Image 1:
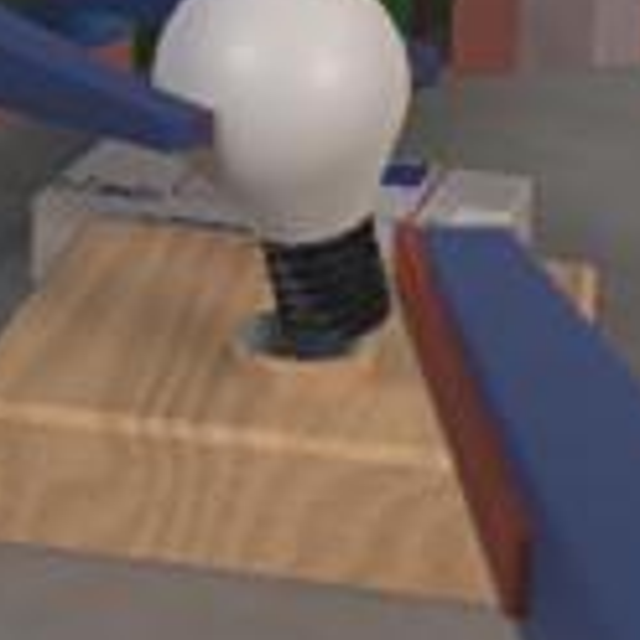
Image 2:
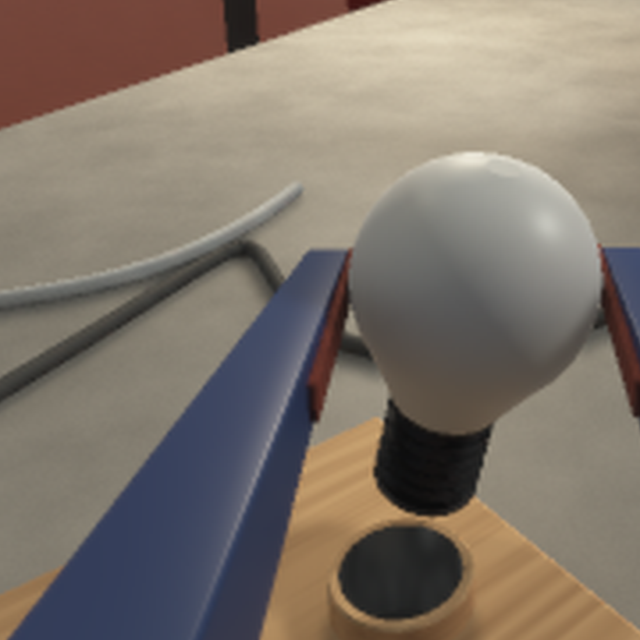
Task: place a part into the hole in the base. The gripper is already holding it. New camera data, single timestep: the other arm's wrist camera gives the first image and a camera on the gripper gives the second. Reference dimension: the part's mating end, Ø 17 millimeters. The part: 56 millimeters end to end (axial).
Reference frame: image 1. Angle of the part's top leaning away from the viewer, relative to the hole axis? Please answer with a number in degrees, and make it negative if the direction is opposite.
-4.2

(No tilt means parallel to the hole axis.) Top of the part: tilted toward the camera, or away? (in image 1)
Toward

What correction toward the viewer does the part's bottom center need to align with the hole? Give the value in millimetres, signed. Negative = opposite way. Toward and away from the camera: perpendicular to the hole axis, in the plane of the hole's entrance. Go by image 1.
-10.3

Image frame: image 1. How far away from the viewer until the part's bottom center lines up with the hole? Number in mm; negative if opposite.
10.3

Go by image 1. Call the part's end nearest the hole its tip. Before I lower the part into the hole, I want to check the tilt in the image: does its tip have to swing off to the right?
No

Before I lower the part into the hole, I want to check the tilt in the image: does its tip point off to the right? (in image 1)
Yes
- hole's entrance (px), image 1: (302, 334)
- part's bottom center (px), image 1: (337, 319)
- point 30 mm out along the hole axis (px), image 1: (305, 147)
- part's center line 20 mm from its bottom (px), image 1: (308, 197)
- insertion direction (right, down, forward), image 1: [0.01, 0.97, 0.23]
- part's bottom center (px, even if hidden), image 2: (424, 477)
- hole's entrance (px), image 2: (401, 569)
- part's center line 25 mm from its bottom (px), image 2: (456, 351)
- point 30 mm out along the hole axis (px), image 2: (394, 394)
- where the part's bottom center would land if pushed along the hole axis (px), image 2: (425, 515)
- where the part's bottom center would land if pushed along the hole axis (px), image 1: (336, 364)
